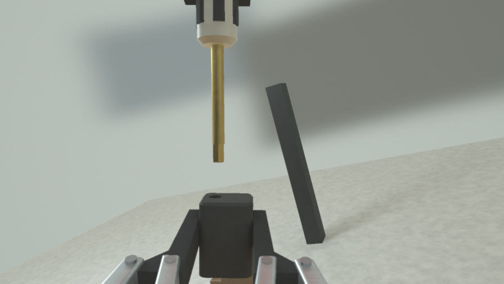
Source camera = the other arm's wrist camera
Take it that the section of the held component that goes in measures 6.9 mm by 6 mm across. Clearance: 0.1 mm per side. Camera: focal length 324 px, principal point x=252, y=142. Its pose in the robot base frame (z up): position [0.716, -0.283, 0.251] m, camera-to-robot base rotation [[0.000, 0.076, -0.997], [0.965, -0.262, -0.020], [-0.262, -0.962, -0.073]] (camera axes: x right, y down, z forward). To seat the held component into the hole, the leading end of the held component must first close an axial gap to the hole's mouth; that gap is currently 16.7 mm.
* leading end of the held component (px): x=218, y=162
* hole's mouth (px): x=215, y=196
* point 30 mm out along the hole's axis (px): x=215, y=139
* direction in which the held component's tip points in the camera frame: [0.00, 1.00, 0.06]
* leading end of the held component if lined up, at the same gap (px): x=215, y=165
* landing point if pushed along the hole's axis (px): x=218, y=191
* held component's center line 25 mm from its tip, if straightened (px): x=218, y=117
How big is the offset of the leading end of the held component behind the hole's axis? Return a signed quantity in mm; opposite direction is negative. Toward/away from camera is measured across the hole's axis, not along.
12
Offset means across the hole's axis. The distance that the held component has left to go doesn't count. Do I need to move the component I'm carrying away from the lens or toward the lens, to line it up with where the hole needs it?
I need to move it toward the lens.
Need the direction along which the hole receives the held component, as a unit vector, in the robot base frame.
[0.00, -0.28, -0.96]
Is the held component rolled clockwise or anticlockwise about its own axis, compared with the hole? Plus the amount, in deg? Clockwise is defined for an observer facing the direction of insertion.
Can't tell exactly from this view: somewhere between 7.0 deg clockwise and 31.0 deg anticlockwise. A closer look or another angle would help.
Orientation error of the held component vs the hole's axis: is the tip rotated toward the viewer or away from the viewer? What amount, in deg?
toward, 0.8 deg
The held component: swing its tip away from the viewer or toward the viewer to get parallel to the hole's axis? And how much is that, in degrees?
away, 0.8 deg
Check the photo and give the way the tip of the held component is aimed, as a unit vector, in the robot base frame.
[0.01, -0.26, -0.97]
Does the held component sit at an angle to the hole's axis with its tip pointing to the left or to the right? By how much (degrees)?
right, 0.9 deg
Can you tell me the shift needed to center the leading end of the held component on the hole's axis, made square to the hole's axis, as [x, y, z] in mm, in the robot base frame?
[12.1, -0.4, 0.1]
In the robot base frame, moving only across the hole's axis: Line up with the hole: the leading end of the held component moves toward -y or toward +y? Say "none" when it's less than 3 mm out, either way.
none
